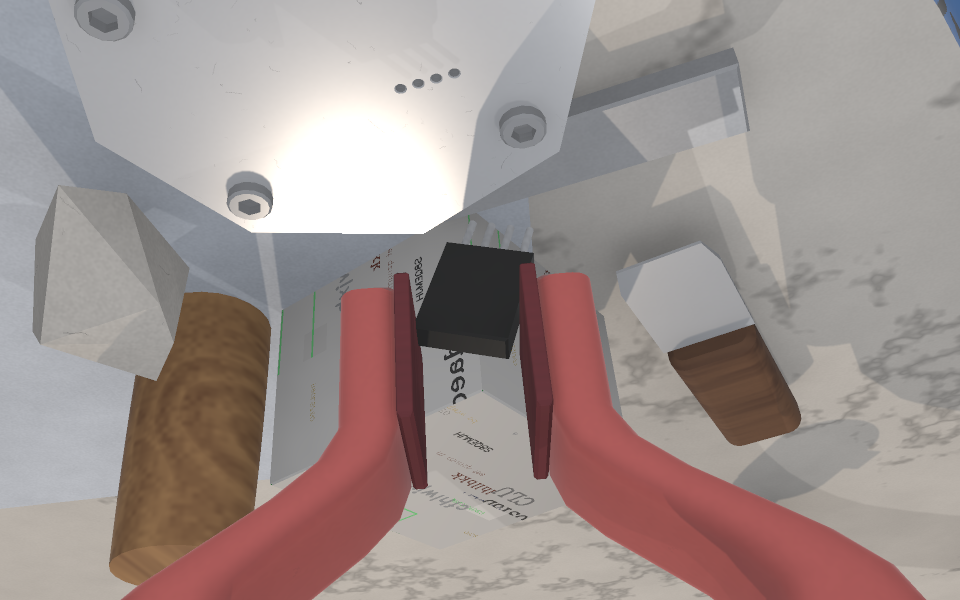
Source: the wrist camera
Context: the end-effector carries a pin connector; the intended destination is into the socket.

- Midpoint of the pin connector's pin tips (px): x=501, y=226
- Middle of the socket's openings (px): x=427, y=81
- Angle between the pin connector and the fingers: 19.8 deg
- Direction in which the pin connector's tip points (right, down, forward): [0.24, -0.70, 0.68]
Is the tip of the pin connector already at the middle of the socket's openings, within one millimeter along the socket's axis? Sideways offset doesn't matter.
No
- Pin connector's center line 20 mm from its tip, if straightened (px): x=515, y=356
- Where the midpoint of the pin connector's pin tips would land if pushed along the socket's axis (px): x=490, y=129
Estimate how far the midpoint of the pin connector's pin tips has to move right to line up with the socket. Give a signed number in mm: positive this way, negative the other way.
-8.1
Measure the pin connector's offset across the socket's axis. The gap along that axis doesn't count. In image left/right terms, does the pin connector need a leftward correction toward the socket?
Yes
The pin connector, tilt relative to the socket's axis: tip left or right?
Right
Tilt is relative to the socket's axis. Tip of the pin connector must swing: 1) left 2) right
1
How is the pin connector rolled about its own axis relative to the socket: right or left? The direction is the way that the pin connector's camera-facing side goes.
Right
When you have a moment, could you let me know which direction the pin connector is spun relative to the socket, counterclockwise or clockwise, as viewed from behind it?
Clockwise
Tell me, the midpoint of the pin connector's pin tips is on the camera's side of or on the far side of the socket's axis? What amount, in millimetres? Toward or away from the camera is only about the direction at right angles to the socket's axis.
Far side, 9.7 mm
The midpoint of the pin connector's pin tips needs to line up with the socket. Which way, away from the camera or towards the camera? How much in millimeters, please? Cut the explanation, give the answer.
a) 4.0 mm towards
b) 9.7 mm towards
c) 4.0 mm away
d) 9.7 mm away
b
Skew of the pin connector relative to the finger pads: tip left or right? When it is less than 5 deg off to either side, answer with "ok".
Right
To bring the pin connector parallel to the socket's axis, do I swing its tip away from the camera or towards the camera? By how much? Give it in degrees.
Towards, 9.5 deg
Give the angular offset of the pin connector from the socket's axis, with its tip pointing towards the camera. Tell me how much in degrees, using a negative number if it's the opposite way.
-9.5
